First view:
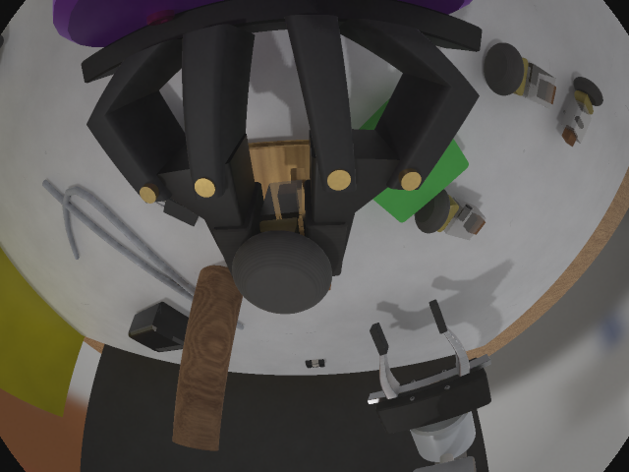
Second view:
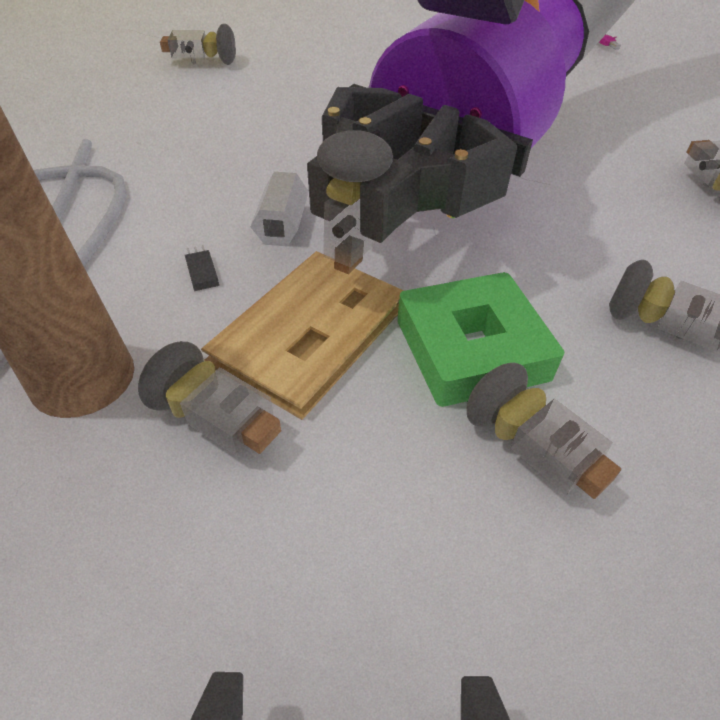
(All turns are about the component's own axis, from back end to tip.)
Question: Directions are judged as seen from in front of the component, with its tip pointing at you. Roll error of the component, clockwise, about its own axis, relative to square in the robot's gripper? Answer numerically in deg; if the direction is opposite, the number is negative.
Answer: +4.2
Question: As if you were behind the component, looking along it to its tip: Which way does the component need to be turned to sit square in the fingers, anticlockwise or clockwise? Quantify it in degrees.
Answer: clockwise, 4.2°
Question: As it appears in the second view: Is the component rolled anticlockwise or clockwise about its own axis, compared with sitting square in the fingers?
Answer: anticlockwise
